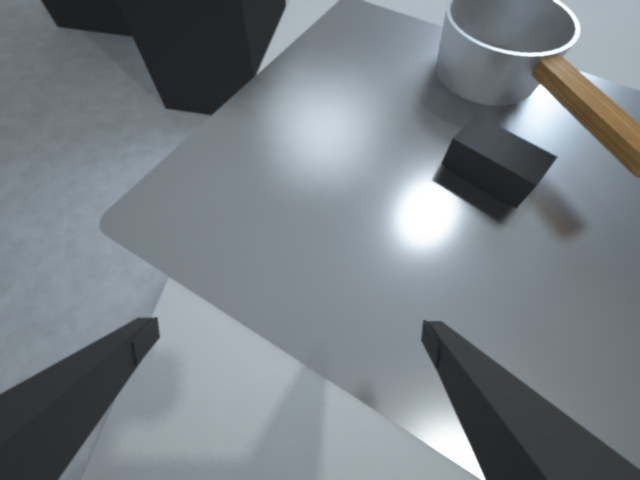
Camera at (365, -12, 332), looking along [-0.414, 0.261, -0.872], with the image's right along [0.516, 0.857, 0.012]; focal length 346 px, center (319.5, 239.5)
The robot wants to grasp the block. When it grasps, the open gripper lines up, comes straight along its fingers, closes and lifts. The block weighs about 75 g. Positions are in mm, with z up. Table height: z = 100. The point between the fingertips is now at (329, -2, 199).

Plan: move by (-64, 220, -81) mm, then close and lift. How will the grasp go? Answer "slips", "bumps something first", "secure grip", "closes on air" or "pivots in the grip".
secure grip
